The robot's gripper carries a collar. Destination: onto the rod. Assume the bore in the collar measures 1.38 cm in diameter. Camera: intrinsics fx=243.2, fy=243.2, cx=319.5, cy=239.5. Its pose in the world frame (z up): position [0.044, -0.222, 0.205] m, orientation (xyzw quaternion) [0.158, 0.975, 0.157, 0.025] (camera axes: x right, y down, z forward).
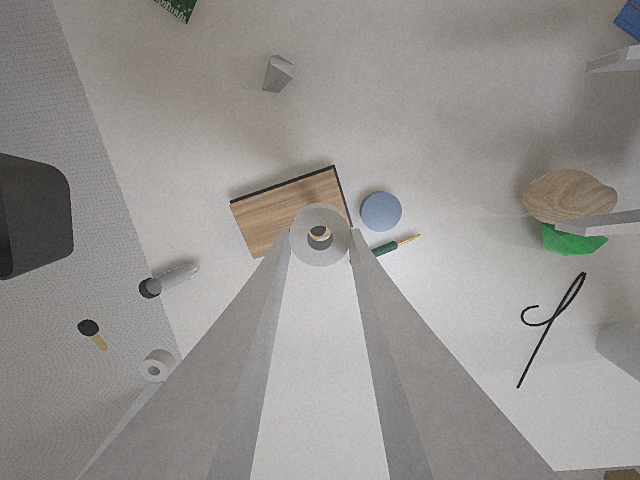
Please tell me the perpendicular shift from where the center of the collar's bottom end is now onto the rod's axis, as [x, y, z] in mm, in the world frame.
[1.5, 0.2, 0.0]

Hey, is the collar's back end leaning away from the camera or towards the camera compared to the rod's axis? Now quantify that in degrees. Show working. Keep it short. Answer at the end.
If it were straight, the collar would be seen about 16° from end-on
It's seen about 16° from end-on
Its back end leans 16 - 16 = 0°
=> 0°

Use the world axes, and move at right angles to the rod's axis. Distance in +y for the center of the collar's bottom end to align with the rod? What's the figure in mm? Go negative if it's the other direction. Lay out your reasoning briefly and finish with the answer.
Move right ≈ -1.3 mm, along [-0.94, 0.33, 0.00]
Move away from the camera ≈ 0.7 mm, along [0.33, 0.94, 0.00]
y: -1.3 × 0.33 + 0.7 × 0.94 = 0.2 mm
=> 0.2

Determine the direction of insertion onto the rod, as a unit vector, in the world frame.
[0.00, 0.00, -1.00]

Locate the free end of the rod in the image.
(317, 228)

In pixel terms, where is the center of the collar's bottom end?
(320, 229)

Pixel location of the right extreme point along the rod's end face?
(326, 228)

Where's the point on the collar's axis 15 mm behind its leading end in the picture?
(319, 237)

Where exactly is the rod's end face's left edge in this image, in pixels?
(309, 228)

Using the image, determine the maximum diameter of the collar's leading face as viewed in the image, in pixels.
55 px

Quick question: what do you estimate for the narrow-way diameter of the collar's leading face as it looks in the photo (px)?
53 px

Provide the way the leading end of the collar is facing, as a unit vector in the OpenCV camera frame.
[0.00, -0.32, 0.95]

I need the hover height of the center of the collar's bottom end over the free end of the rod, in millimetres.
5.2 mm

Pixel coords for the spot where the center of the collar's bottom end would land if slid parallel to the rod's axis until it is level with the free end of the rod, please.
(320, 227)

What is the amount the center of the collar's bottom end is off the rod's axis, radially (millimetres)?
1.5 mm
